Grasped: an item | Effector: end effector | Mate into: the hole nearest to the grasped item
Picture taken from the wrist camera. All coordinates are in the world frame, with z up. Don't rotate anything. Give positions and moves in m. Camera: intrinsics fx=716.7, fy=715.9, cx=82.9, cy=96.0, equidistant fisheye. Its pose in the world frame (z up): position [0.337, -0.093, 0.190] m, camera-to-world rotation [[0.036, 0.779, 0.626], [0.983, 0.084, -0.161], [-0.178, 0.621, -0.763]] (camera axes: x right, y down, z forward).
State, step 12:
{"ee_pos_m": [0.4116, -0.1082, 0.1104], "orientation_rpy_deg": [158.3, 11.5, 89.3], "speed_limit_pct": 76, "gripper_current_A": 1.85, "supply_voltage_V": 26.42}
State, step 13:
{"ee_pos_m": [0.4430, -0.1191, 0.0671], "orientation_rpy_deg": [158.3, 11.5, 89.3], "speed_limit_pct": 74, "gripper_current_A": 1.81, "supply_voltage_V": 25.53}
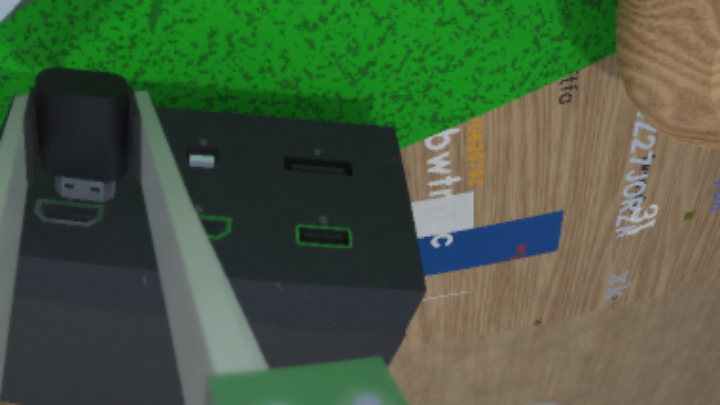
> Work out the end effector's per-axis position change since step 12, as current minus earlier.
[0.0314, -0.0109, -0.0433]
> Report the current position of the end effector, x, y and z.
[0.4430, -0.1191, 0.0671]
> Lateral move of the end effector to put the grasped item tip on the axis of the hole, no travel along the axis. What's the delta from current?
[0.0000, -0.0036, 0.0031]
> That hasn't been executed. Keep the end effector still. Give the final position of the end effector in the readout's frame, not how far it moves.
[0.4430, -0.1191, 0.0671]
